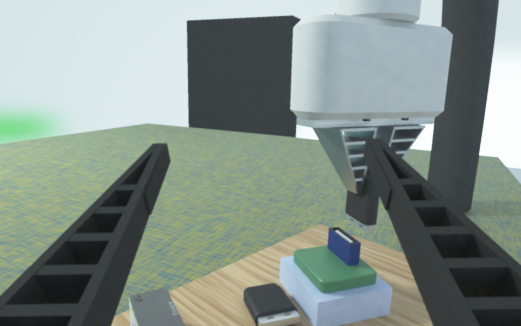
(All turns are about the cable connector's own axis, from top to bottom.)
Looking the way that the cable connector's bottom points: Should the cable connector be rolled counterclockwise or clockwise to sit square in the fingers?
Counterclockwise
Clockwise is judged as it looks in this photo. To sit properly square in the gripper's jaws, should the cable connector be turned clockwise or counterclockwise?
Counterclockwise
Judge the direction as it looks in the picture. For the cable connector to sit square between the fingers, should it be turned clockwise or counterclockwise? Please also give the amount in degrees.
7 degrees counterclockwise
